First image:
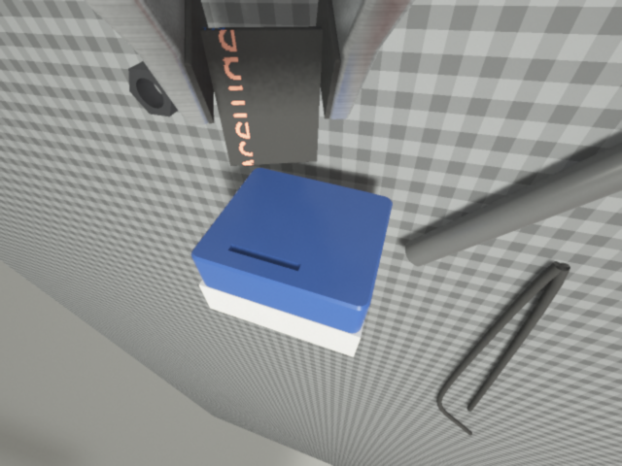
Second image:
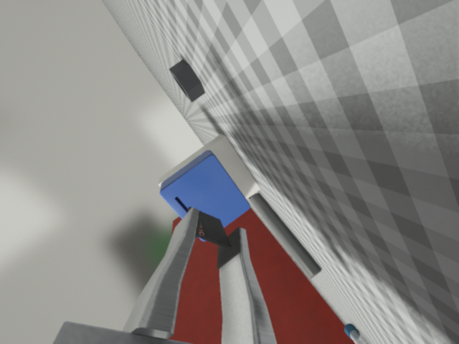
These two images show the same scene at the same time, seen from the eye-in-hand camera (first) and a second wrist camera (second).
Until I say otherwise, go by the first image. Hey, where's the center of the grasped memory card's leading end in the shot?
(274,161)
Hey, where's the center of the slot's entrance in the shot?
(263,257)
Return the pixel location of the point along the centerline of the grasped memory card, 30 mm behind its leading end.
(263,39)
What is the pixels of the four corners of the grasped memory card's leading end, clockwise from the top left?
(231,161), (316,157), (317,161), (230,166)
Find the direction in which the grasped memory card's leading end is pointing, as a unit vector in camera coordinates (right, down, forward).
[-0.02, 0.65, 0.76]
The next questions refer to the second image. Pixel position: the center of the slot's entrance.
(185,208)
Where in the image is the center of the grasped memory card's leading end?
(204,214)
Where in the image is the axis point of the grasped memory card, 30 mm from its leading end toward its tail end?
(211,239)
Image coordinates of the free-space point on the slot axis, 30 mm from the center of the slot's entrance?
(188,228)
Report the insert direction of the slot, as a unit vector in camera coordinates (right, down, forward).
[-0.25, -0.28, 0.93]
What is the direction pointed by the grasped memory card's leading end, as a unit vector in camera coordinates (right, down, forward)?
[-0.25, -0.28, 0.93]
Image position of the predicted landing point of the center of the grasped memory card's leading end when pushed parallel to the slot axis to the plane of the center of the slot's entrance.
(199,198)
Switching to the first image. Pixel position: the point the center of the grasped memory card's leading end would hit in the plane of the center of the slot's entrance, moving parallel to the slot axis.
(279,227)
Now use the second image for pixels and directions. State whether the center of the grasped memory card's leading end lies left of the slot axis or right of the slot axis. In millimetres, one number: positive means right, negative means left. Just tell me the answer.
+12.3
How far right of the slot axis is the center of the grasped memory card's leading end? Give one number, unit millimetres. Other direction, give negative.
+12.3
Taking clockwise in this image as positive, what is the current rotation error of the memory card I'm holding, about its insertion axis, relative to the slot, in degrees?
-25°
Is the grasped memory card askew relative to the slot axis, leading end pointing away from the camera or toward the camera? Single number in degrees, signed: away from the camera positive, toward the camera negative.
0
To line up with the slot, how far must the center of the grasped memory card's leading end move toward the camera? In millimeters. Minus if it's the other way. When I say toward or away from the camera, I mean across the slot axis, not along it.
-5.9
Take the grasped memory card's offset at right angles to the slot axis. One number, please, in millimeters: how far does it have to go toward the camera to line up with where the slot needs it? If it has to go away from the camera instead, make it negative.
-5.9 mm
